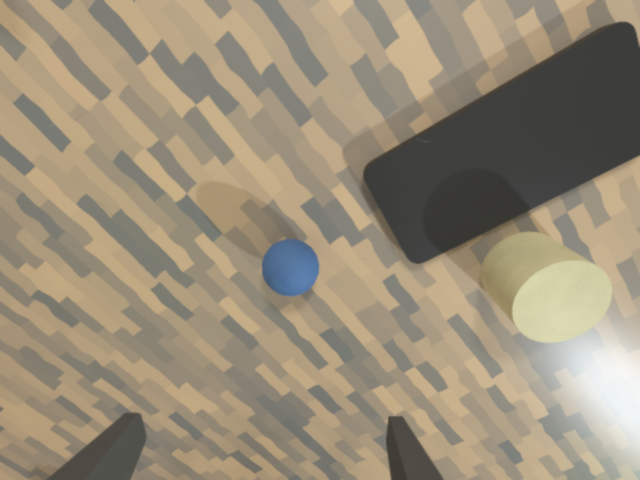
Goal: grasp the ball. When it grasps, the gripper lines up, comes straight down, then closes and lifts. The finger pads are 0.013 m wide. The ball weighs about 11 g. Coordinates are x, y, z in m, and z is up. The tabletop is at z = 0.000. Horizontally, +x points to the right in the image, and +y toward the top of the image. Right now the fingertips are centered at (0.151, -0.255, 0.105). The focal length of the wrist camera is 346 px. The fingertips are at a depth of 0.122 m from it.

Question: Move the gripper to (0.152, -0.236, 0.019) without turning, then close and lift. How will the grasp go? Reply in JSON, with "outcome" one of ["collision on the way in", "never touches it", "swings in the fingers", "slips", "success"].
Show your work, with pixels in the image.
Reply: Open fingertips: (213, 266) and (366, 268)
Their height above the table: 0.019 m
Way in: clear.
The fingers overlap it by 0.014 m from their tips.
Width at the pads: 0.031 m
Once gripped, the pads press on it about 10° from head-on.
Weight: about 11 g
Center of mass: (290, 267), 0.001 m horizontally from the middle of where it's gripped
The pads can hold that.
Answer: {"outcome": "success"}
